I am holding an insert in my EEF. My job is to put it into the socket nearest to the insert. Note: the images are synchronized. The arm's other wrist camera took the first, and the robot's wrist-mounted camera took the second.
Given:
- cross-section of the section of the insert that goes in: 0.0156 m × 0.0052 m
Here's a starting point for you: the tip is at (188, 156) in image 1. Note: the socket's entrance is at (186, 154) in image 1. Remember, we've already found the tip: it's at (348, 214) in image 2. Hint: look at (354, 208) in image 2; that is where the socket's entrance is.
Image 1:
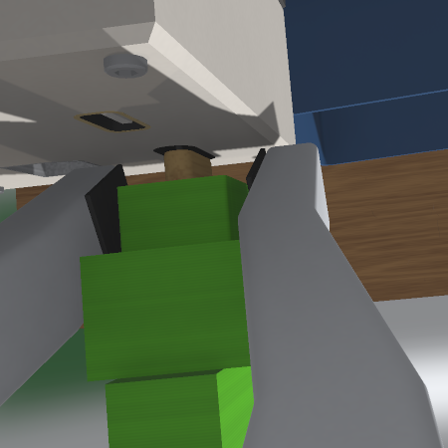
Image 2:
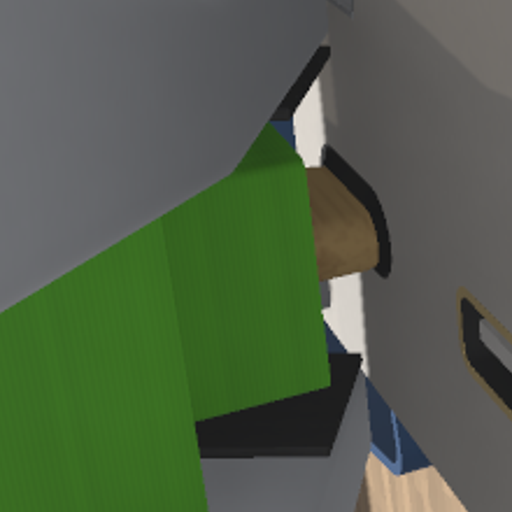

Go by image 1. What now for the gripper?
It's lined up and straight, so slide it straight in.
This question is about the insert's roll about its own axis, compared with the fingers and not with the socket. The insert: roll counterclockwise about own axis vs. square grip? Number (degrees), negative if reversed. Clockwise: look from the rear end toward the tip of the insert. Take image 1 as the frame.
0
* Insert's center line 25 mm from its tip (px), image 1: (198, 289)
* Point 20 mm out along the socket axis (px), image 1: (194, 260)
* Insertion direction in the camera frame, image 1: [-0.10, -0.99, 0.09]
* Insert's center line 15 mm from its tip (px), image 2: (165, 254)
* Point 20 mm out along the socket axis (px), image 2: (106, 261)
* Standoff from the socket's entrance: 0.5 mm
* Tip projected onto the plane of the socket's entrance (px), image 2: (354, 213)
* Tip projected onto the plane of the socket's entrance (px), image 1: (188, 153)
